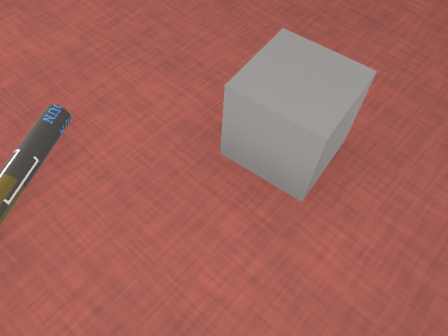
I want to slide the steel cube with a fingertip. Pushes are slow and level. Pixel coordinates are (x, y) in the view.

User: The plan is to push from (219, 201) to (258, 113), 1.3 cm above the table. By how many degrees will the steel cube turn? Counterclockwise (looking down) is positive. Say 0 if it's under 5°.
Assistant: -50
